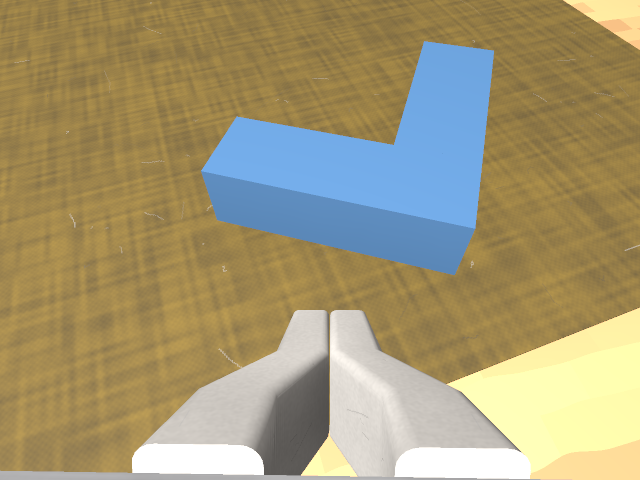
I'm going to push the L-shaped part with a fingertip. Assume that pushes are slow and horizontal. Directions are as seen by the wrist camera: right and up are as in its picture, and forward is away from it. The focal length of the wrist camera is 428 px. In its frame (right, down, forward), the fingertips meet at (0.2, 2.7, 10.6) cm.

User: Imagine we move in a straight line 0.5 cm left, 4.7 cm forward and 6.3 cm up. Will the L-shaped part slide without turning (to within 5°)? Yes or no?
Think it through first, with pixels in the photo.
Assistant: The push goes from (329, 349) to (311, 140).
In the photo, it goes mostly up.
The center of mass is at (389, 157). Projected to the push's height, it's at (391, 146).
The push's line passes left of the center of mass.
Pushing up, left of the center of mass, turns it clockwise.
Answer: No
